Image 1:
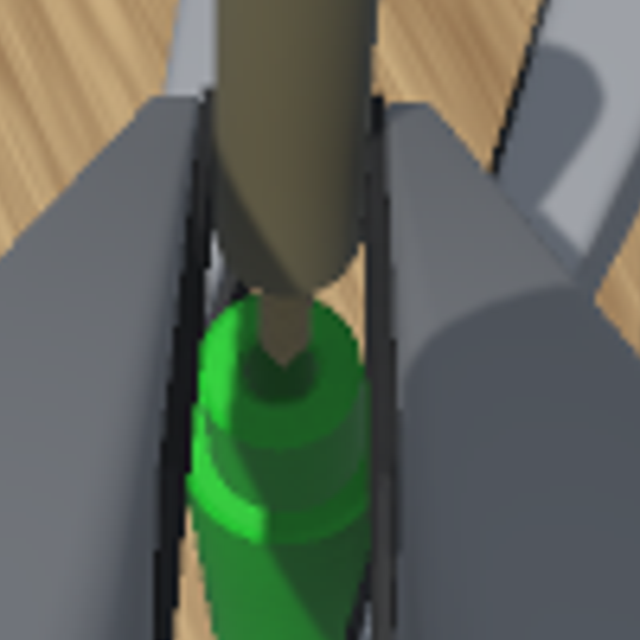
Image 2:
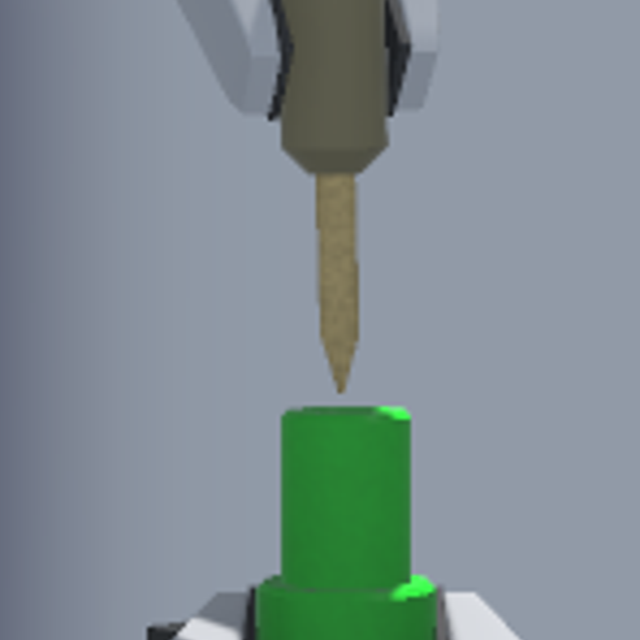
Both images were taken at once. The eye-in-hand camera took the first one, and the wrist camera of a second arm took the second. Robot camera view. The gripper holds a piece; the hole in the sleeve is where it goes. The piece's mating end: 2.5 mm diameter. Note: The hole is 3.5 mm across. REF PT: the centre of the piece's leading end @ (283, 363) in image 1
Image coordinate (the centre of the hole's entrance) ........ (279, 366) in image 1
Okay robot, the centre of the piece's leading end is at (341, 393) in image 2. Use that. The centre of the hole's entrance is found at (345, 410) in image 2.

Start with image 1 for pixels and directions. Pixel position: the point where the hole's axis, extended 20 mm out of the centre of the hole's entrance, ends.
(263, 213)
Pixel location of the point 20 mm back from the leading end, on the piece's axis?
(289, 181)
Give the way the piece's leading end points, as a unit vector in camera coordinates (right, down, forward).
[-0.04, 0.56, 0.83]
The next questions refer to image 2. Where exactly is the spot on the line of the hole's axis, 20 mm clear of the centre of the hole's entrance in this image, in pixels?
(345, 84)
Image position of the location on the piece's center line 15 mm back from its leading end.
(334, 149)
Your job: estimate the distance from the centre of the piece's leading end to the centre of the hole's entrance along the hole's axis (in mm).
1.0
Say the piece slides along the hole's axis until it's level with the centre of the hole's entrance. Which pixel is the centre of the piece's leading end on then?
(341, 410)
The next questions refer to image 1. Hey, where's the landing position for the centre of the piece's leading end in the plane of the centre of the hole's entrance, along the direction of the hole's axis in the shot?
(284, 370)
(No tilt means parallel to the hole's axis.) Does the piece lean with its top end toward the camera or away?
away
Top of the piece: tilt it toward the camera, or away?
Toward
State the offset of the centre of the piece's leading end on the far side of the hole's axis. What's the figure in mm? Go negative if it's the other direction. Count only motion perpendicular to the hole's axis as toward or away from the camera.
-0.2
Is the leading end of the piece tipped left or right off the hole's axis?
Left
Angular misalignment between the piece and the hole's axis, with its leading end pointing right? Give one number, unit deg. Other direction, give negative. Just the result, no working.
-3
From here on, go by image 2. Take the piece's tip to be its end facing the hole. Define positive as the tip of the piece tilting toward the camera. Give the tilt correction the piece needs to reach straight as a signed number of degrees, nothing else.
4
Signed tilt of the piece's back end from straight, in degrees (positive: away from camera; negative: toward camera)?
-4°
